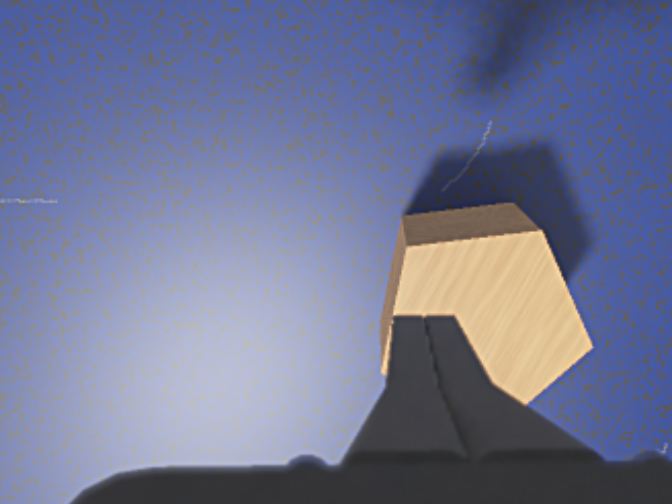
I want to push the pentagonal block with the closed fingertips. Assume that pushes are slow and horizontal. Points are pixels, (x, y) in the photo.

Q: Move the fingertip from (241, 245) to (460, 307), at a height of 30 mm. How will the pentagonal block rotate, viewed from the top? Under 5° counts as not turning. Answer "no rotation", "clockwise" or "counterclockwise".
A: no rotation
